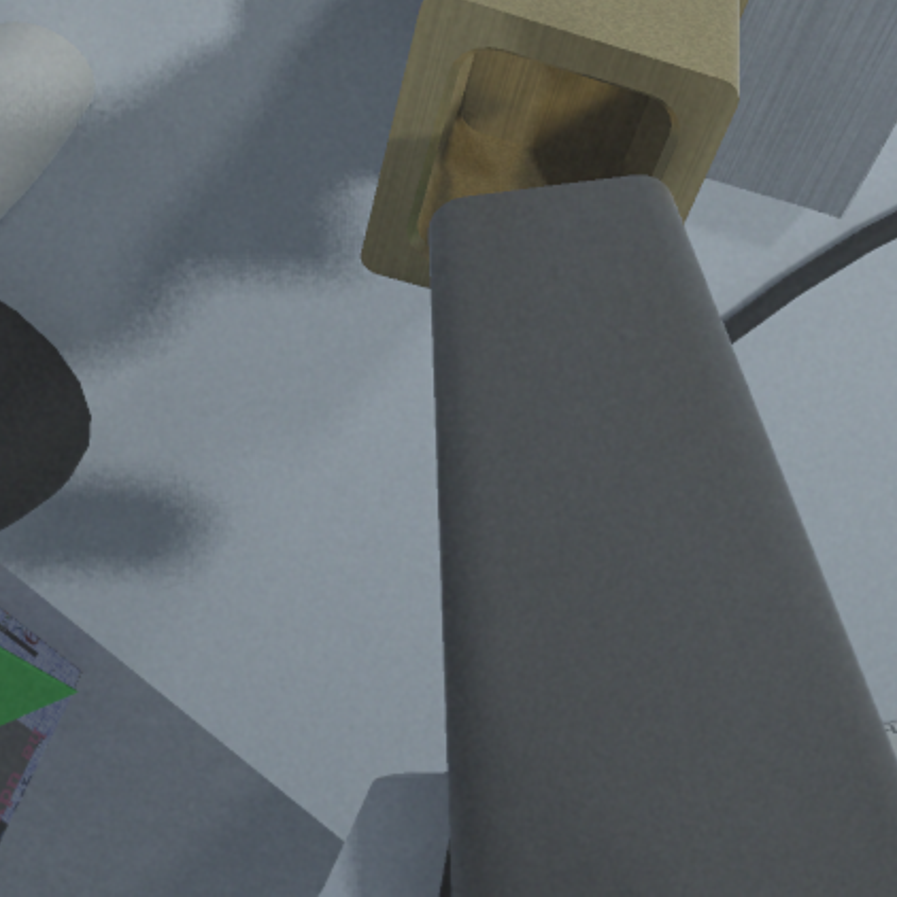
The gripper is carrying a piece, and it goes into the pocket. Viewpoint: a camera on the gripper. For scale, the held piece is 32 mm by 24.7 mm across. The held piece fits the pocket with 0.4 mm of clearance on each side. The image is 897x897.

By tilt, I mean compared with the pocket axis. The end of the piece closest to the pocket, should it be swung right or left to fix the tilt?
It should be swung right.
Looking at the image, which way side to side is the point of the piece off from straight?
Left
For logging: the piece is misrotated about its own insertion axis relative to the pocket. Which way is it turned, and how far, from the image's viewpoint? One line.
counterclockwise 19 degrees
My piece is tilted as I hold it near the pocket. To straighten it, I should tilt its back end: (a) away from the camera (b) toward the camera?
a
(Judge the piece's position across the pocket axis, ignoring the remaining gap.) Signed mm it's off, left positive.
-5 mm
